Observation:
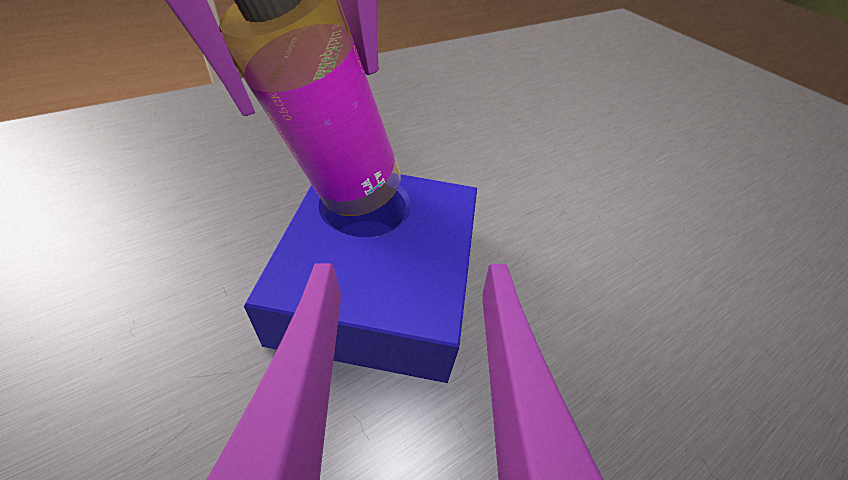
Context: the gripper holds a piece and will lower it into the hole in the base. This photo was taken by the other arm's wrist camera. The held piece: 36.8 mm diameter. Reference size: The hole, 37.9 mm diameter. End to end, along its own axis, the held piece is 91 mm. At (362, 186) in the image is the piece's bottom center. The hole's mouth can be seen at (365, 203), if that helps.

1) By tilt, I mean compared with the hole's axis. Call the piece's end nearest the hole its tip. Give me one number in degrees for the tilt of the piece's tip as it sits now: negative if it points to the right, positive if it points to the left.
-17°
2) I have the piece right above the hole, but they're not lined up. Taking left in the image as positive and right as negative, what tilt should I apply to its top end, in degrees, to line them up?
-17°
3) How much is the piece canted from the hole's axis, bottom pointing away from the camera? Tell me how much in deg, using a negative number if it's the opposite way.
6
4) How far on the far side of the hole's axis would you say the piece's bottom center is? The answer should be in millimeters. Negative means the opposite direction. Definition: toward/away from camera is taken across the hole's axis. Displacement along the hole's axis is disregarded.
3.4
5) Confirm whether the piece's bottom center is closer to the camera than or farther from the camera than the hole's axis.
Farther
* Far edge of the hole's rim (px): (364, 177)
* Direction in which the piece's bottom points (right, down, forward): [0.20, 0.55, 0.81]
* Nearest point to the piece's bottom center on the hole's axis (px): (364, 191)
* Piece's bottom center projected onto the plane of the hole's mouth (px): (362, 198)
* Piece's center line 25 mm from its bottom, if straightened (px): (360, 138)
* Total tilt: 18°
